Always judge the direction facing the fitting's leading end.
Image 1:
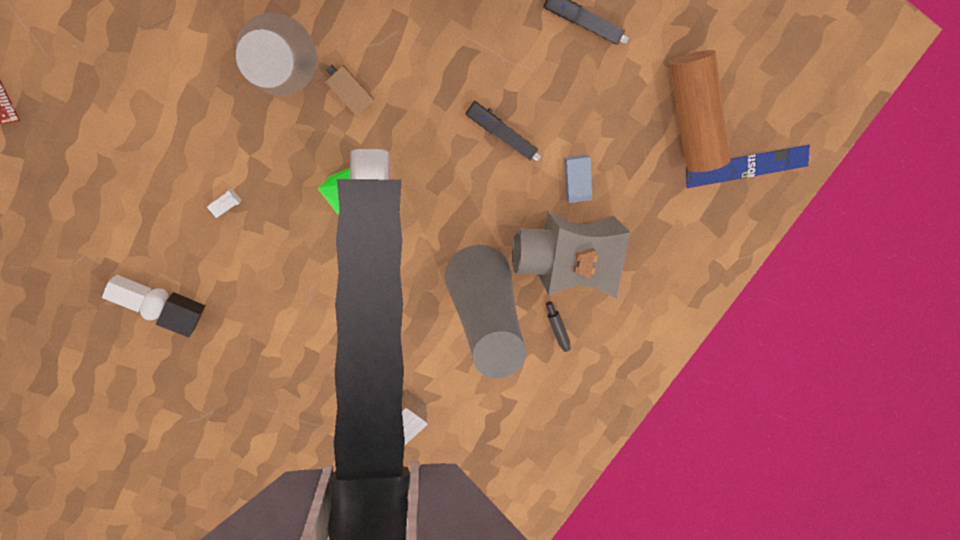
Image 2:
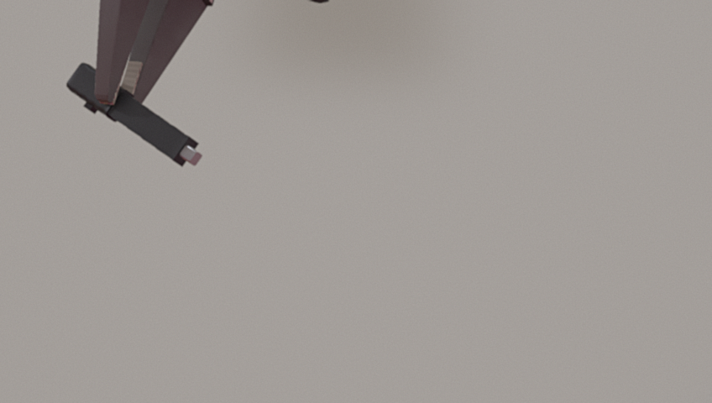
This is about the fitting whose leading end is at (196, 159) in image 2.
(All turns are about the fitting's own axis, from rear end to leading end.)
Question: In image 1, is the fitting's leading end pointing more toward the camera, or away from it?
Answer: Away
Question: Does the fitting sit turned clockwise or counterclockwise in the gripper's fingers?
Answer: Counterclockwise
